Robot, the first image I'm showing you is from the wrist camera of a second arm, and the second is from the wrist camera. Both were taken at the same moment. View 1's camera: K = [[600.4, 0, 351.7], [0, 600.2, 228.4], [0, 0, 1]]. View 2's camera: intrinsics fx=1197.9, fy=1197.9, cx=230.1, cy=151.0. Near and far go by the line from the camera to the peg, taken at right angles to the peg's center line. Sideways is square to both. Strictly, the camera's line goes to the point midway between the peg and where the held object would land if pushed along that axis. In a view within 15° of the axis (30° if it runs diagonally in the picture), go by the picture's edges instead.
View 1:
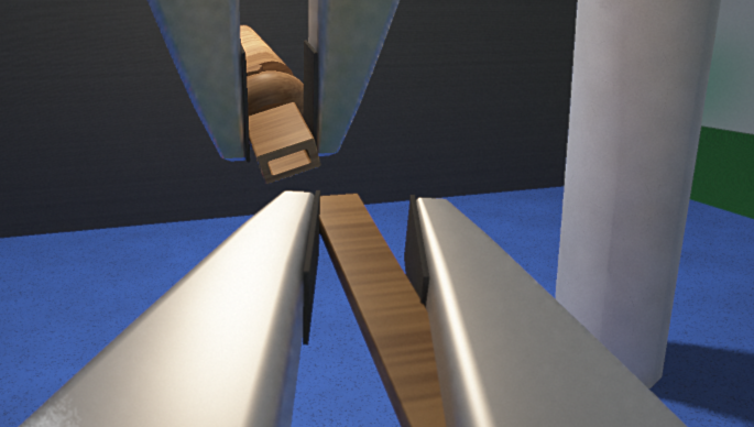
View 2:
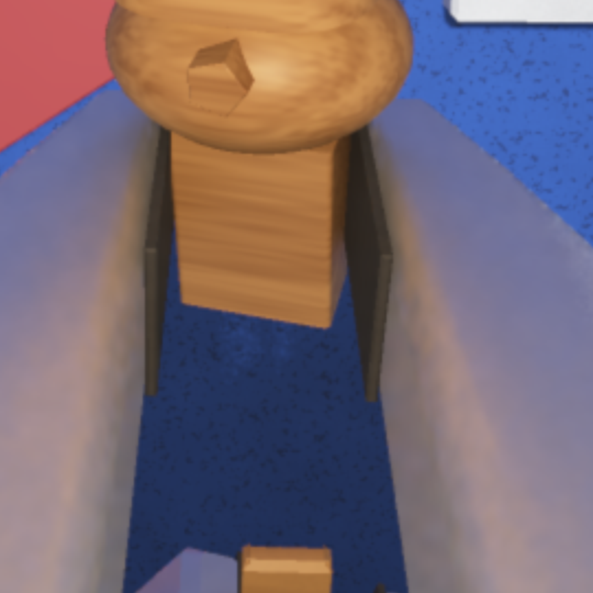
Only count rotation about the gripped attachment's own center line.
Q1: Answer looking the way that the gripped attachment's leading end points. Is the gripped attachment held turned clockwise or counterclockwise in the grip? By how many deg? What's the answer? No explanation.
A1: clockwise, 15.4 degrees
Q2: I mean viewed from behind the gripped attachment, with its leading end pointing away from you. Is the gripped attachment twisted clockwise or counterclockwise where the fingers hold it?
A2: clockwise
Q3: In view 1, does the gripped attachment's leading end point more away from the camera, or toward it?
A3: toward
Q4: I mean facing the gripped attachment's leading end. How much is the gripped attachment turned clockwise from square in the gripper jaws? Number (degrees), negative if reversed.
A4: -15.4
